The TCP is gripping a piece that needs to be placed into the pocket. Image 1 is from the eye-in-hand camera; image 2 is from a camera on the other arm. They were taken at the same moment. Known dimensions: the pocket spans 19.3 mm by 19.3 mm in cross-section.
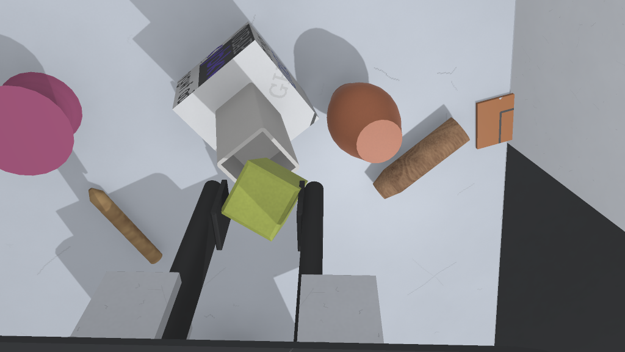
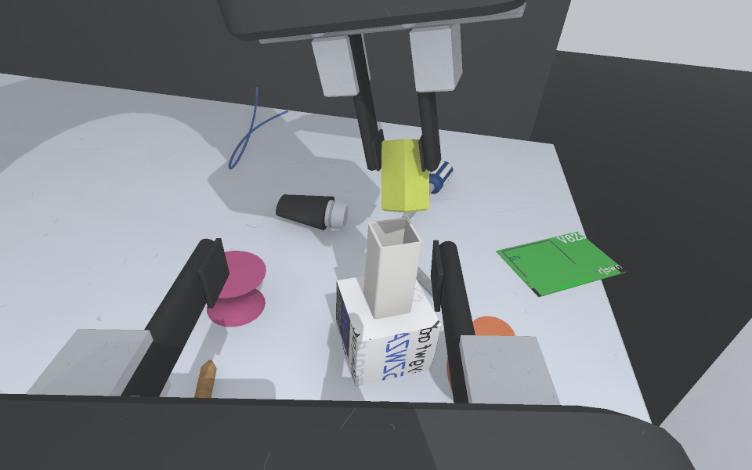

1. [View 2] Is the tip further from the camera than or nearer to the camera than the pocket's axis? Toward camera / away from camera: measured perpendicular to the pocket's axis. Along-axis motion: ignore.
nearer

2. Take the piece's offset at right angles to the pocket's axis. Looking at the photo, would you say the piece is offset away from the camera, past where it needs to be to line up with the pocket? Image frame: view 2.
No

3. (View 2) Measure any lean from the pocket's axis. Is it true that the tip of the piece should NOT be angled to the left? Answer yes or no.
no

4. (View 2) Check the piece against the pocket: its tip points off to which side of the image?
Right

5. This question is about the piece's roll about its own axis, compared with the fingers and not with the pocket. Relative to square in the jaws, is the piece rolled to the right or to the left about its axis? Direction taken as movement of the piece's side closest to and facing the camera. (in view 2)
left

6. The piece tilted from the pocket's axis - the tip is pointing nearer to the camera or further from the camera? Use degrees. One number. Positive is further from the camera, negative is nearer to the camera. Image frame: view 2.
-29

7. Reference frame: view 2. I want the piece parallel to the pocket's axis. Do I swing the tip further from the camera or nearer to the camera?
further

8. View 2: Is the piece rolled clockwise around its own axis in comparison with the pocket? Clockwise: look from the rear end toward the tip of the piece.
no

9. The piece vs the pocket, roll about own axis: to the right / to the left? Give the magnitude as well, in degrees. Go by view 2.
right, 23°
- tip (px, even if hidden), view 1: (276, 189)
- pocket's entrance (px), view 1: (259, 165)
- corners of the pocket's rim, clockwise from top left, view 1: (220, 164), (262, 131), (296, 167), (256, 197)
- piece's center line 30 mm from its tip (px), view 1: (260, 200)
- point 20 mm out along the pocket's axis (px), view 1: (265, 194)
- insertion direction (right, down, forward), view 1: [-0.20, -0.49, 0.85]
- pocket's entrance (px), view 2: (394, 232)
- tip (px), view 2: (405, 210)
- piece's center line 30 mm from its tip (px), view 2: (404, 146)
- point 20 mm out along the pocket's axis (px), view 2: (398, 199)
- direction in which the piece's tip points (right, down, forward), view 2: [0.02, 0.99, 0.14]
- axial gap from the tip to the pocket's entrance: 15.3 mm
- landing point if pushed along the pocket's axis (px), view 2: (402, 236)
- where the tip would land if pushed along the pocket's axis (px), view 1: (270, 168)
